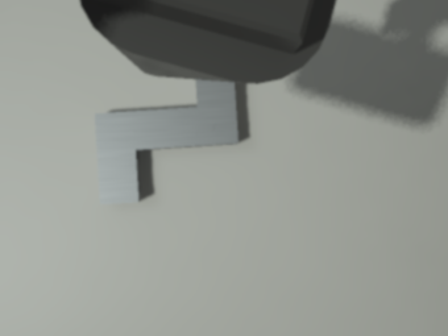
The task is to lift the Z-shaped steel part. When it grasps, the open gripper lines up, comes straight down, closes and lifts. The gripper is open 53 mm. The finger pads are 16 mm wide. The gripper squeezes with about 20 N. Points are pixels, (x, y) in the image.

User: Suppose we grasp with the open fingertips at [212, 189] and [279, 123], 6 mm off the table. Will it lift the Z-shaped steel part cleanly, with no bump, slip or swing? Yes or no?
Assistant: No
